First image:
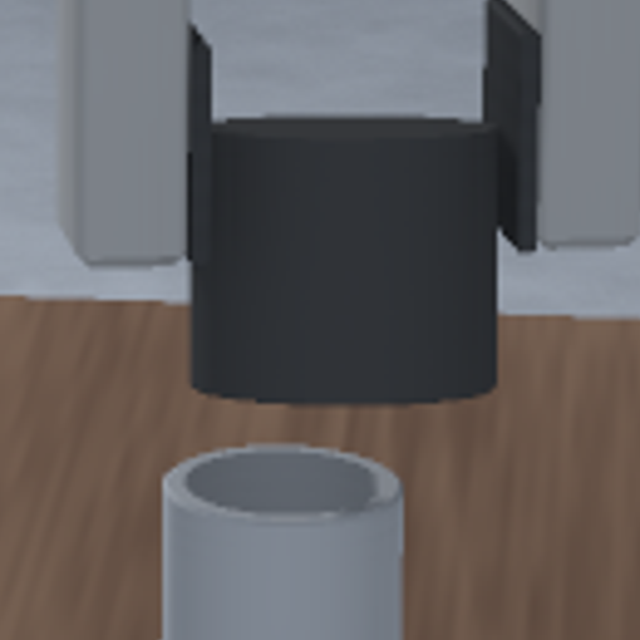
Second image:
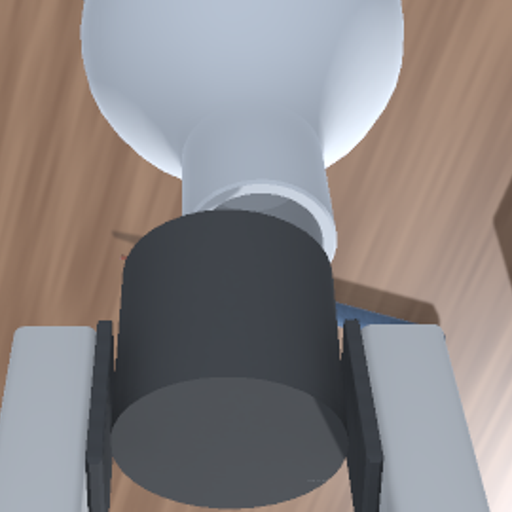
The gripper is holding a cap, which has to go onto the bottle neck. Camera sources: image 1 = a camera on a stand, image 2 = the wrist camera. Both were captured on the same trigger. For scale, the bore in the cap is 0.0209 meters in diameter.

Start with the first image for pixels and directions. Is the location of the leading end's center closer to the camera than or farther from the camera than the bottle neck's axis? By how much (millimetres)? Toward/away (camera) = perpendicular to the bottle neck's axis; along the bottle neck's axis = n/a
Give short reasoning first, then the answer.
The first image: leading end at (343, 387), bottle neck at (282, 482)
The second image: leading end at (227, 277), bottle neck at (259, 244)
Let g be the gap along the axis, d the offset away from the first image's camera, and s the offset to the right in the first image
s ≈ 4.7 mm
In the first image it looks 7.7 mm out along the axis: 0.94 g + 0.33 d = 7.7
In the second image it looks 3.4 mm out along the axis: 0.65 g + 0.73 d - 0.22 s = 3.4
Solving: g = 8.8 mm, d = -1.8 mm
So: closer, 1.8 mm

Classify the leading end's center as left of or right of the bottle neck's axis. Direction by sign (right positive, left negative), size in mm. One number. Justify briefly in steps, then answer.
Leading end at (343, 387), bottle neck at (282, 482)
Gap along the axis ≈ 8.7 mm
Pushed straight on, it lands at (341, 490)
Its miss has a component of 58.9 px right
Scale that way ≈ 12.53 px/mm
Offset = 58.9 / 12.53 = 4.7 mm
So: 4.7

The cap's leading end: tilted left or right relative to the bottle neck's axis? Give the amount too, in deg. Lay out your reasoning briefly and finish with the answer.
Leading end at (343, 387)
20 mm back along its center line: (342, 137)
If it were straight, that would be at (347, 145)
The difference has a component of 4.4 px left
At about 12.72 px/mm, that's 4.4 / 12.72 = 0.3 mm
Its rear end leans asin(0.3 / 20) = 1° that way, so its leading end points right
So: right, 1°

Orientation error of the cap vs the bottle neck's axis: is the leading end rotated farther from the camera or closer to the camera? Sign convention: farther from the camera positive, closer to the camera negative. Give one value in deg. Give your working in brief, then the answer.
If it were straight, the cap would be seen about 72° from end-on
It's seen about 83° from end-on
Its rear end leans 83 - 72 = 11° farther from the camera, so its leading end points closer to the camera
So: -11
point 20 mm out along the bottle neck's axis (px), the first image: (286, 244)
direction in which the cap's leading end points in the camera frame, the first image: [0.01, 1.00, 0.06]
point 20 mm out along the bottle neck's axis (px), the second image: (269, 368)
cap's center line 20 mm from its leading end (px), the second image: (228, 439)
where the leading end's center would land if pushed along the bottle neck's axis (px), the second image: (225, 228)
